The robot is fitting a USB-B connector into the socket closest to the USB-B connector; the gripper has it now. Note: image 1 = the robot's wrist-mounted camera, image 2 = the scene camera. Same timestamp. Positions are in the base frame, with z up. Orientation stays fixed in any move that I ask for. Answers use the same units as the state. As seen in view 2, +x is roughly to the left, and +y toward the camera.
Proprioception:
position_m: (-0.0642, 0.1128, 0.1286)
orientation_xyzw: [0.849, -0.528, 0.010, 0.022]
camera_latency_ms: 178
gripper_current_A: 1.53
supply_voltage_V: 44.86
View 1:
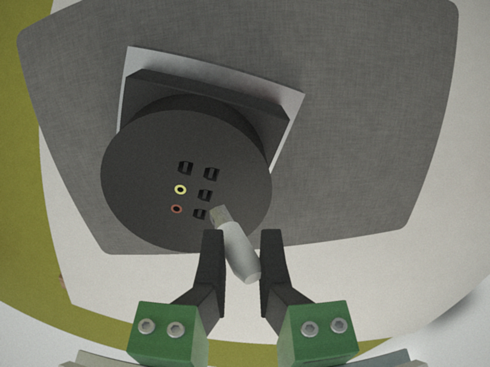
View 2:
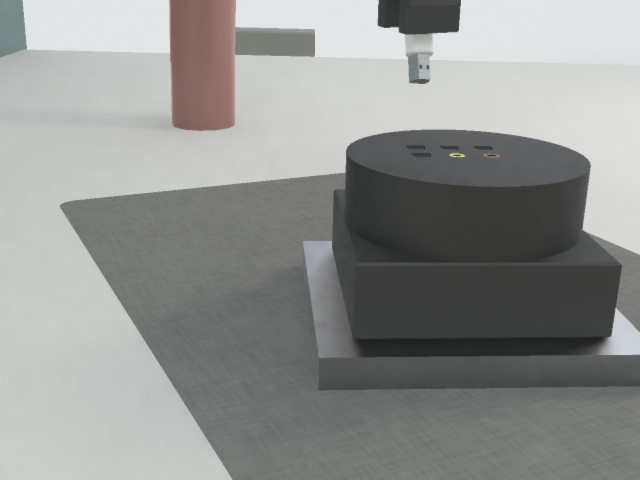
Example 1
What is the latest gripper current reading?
1.53 A
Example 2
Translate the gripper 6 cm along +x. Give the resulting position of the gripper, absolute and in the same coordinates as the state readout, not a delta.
(-0.0042, 0.1128, 0.1286)
